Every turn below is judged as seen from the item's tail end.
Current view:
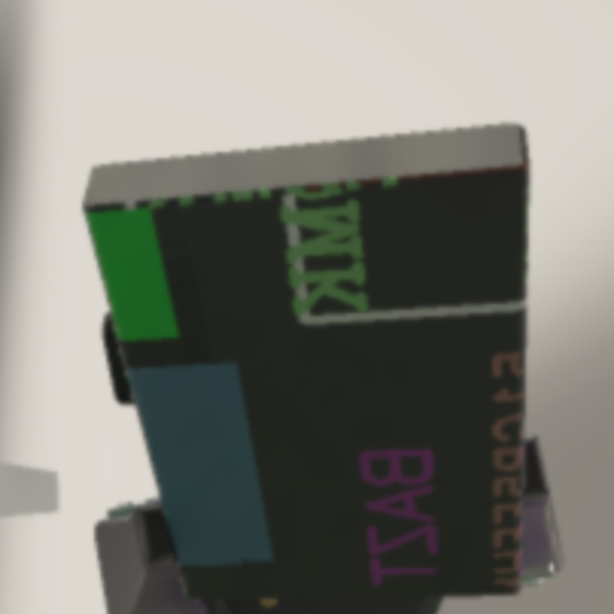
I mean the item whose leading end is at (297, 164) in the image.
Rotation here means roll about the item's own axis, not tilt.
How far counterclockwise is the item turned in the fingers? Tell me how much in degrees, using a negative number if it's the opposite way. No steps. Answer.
11
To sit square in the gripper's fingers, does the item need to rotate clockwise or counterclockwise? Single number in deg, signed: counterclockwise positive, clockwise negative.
-11
